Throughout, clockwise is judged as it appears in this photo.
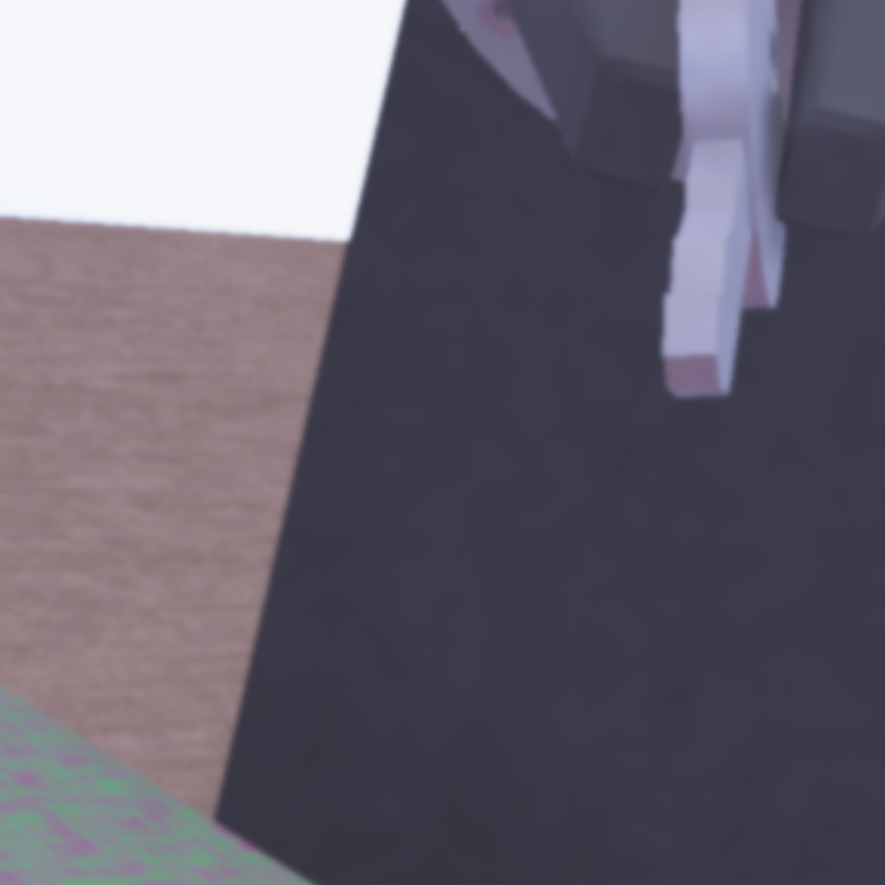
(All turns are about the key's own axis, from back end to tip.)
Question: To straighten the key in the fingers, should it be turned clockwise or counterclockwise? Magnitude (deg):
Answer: 19° clockwise
